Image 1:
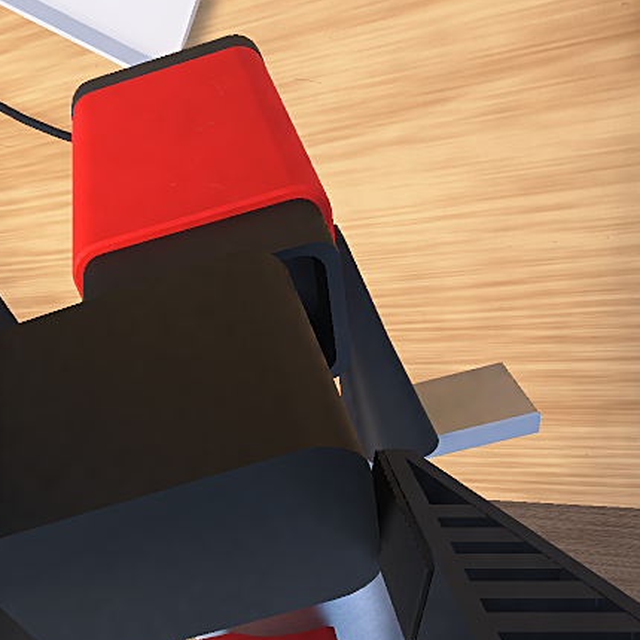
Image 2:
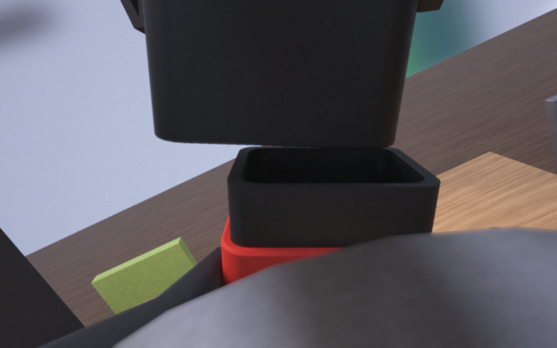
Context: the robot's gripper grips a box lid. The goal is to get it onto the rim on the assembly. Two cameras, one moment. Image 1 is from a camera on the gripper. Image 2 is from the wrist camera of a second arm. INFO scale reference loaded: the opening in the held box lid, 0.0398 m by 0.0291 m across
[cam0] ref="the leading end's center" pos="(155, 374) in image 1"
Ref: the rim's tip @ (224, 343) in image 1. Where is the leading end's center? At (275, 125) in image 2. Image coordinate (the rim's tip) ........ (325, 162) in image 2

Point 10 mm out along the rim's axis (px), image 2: (327, 115)

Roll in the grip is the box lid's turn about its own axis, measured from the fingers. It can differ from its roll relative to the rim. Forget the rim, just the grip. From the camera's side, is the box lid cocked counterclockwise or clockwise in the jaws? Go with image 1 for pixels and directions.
counterclockwise
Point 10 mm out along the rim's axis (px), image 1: (234, 388)

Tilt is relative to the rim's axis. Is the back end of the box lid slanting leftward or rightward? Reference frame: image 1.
It slants rightward.

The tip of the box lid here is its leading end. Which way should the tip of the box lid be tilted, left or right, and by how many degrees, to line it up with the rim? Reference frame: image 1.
Right, 2 degrees
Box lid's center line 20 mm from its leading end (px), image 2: (278, 23)
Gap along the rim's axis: 7.2 mm
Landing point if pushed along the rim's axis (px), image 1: (152, 343)
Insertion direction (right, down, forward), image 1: [-0.10, -0.73, 0.67]
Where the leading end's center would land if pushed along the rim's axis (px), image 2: (275, 157)
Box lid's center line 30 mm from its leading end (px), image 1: (186, 547)

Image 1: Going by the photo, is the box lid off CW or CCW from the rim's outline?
It's off 2° CCW.

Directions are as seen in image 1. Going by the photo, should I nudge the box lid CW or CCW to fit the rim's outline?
Nudge it 2° CW.

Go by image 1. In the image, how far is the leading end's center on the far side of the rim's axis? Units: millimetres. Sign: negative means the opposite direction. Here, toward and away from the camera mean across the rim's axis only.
-2.7

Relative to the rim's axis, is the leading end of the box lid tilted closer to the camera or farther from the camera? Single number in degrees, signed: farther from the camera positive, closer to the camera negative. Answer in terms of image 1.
-1

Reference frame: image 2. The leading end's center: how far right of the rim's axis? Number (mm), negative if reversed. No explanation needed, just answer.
-10.9
